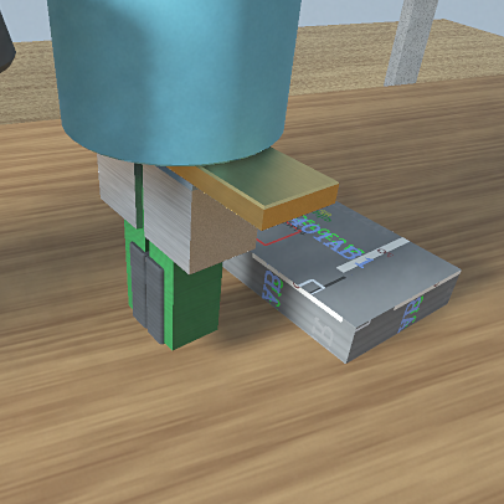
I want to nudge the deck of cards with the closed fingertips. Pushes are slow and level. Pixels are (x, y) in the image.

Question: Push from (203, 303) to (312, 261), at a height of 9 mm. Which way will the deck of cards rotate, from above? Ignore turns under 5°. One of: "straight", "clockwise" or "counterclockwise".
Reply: straight
